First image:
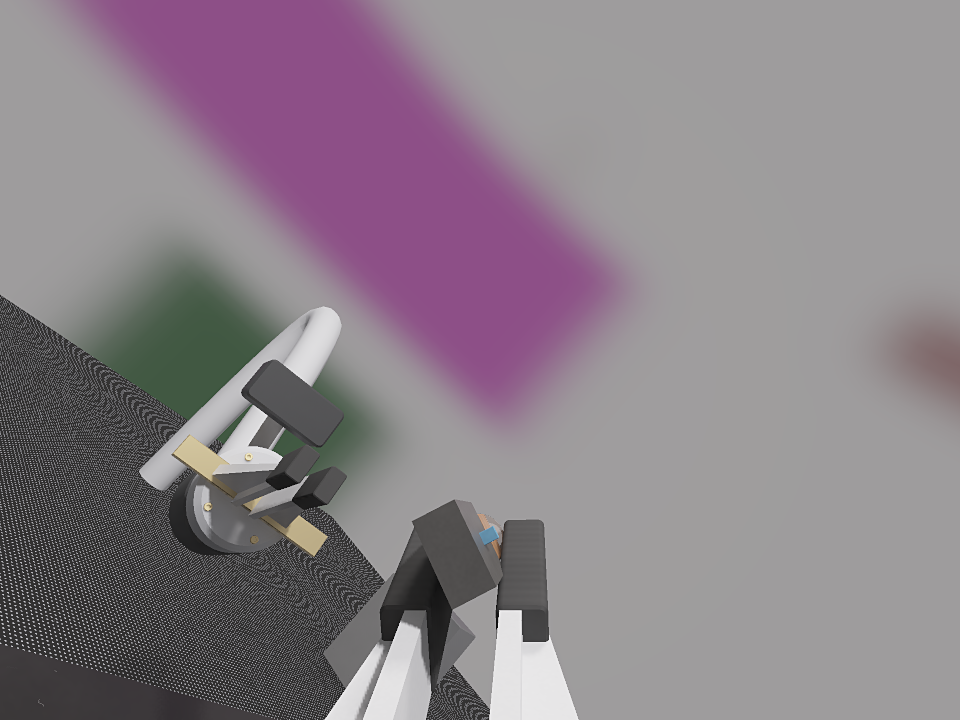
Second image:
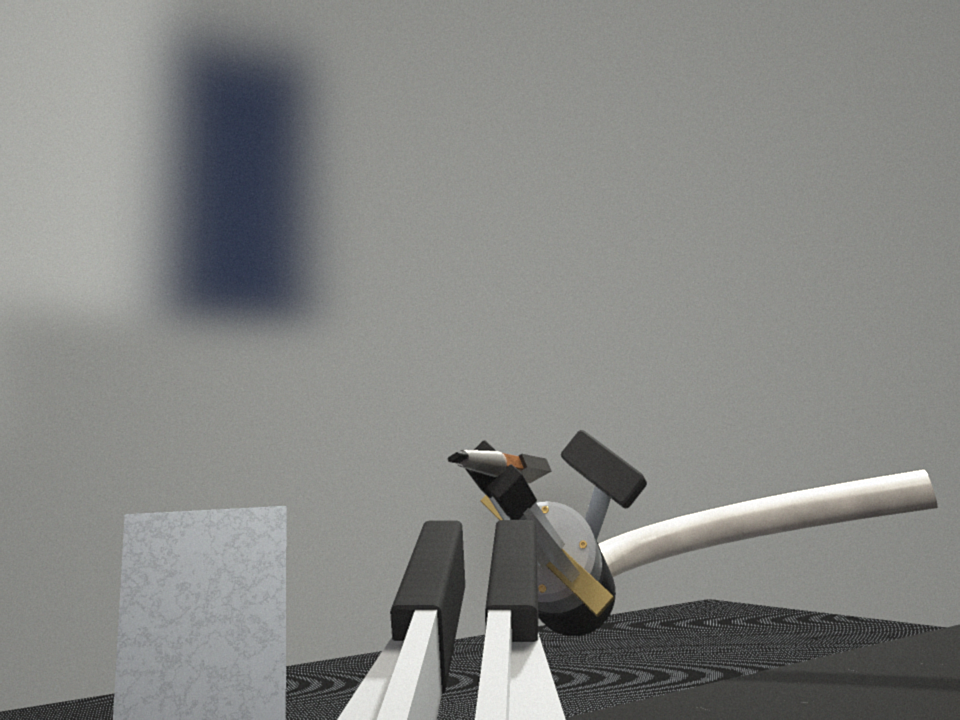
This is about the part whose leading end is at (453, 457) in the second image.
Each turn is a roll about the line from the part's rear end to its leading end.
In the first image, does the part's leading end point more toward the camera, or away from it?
Away
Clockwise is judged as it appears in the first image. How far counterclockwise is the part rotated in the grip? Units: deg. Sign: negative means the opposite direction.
26
